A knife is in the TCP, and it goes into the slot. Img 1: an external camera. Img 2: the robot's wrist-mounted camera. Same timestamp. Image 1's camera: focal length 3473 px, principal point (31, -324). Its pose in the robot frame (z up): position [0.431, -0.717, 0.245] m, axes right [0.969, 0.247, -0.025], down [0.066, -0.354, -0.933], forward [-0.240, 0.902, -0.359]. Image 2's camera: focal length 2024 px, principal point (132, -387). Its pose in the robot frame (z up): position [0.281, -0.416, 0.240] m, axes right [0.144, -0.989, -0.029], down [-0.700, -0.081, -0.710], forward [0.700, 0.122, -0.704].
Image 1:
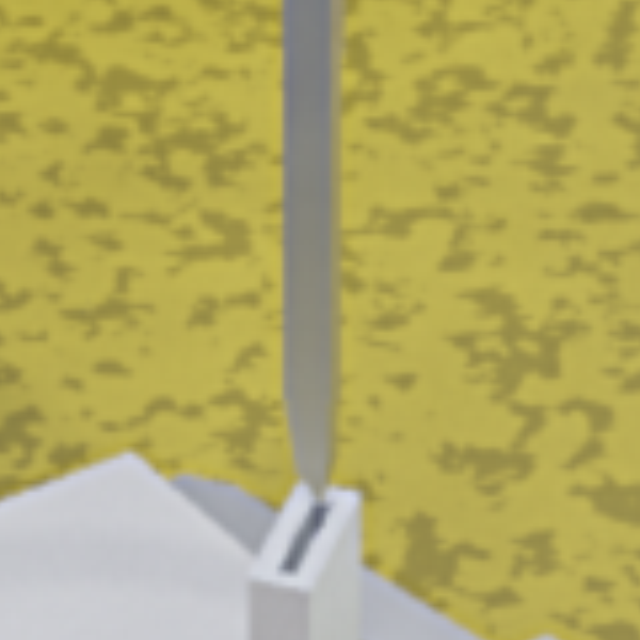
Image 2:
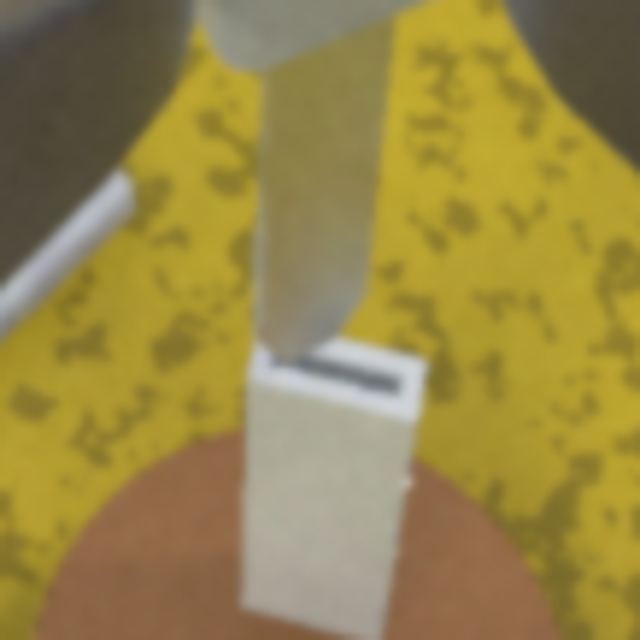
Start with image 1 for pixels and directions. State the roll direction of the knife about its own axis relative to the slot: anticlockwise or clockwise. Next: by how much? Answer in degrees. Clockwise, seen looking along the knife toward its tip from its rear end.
40 degrees anticlockwise
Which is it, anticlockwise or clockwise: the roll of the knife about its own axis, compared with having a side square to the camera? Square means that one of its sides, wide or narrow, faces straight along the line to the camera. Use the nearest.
Anticlockwise
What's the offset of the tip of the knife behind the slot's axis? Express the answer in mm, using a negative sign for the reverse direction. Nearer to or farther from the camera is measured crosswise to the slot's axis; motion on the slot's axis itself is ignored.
3
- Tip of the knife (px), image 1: (310, 487)
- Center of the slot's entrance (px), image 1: (304, 534)
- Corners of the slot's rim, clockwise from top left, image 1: (314, 497), (333, 501), (295, 573), (275, 568)
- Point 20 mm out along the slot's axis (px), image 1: (305, 367)
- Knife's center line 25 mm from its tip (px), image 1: (311, 276)
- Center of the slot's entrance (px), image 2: (337, 369)
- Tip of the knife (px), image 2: (307, 350)
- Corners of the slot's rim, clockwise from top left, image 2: (278, 345), (401, 376), (397, 394), (273, 363)
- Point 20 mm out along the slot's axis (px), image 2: (346, 277)
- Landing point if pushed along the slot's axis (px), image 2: (306, 366)
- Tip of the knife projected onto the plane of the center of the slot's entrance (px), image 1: (310, 516)
